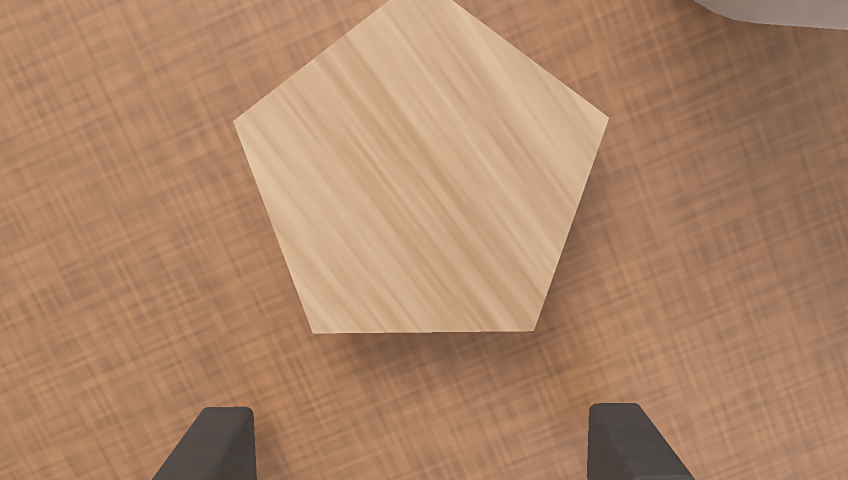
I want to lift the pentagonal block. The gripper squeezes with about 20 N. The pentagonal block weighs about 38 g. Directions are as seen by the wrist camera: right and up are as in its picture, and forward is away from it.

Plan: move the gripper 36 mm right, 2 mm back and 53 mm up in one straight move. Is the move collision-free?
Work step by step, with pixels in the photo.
Path of the gripper's tip: [421, 444] to [595, 187]
Height above the table: 11 mm to 4 mm
After 25 mm, a finger hits the pentagonal block at [311, 328].
Answer: No

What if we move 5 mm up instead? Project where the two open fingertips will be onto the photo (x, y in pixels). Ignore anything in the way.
[255, 422] and [587, 419]

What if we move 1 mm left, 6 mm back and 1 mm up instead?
[244, 447] and [589, 444]
